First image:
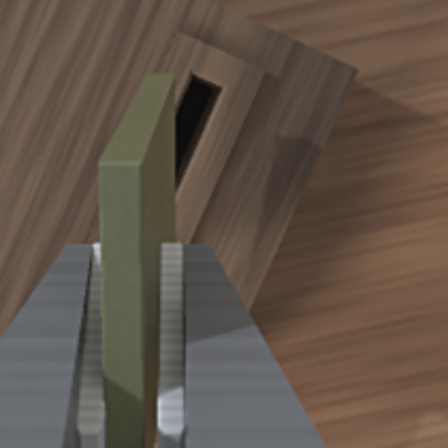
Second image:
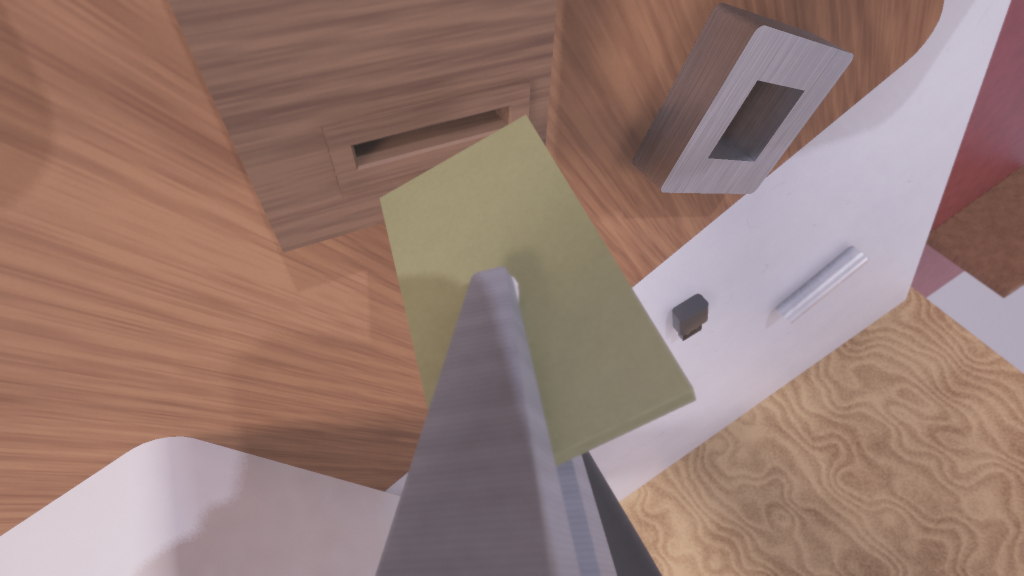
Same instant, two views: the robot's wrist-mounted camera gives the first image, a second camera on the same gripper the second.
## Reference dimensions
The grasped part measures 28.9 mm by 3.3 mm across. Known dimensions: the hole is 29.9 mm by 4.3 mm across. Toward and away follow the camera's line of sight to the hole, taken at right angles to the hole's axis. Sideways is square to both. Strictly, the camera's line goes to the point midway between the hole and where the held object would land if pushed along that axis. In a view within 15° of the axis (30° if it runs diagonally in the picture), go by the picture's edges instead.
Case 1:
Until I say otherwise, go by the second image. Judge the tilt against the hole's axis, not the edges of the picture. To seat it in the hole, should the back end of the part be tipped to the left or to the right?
right
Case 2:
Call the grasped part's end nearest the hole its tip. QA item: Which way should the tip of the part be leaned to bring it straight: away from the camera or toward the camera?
The tip should be leaned 4° toward the camera.
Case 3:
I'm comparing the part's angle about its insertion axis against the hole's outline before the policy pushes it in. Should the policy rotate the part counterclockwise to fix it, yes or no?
No.
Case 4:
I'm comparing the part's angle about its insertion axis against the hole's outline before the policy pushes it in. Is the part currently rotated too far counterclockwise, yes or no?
Yes.
